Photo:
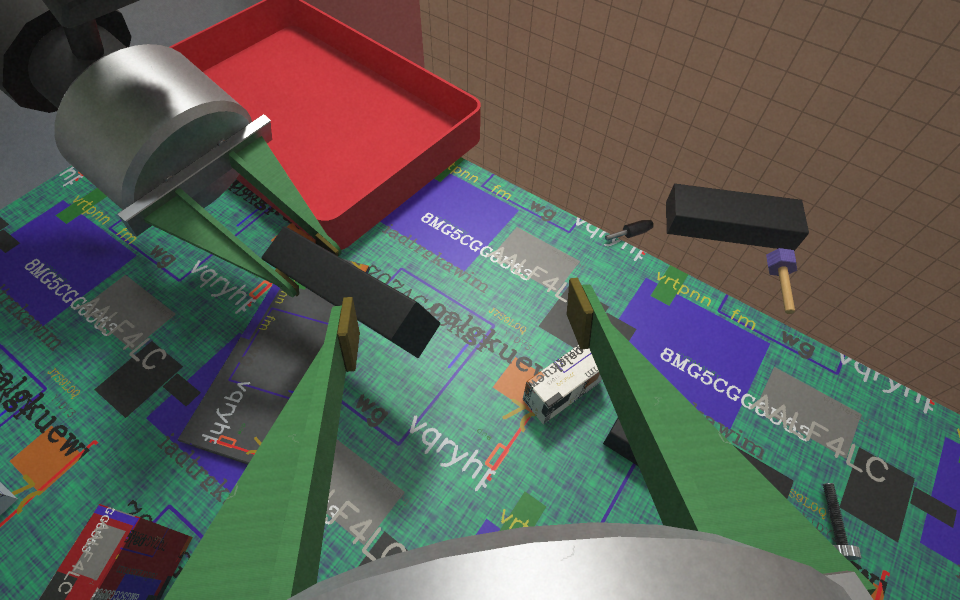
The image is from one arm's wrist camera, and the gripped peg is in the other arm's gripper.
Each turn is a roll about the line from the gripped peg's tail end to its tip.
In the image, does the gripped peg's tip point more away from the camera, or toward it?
toward
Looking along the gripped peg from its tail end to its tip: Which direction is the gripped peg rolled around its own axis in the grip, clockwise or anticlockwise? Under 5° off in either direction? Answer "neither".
clockwise
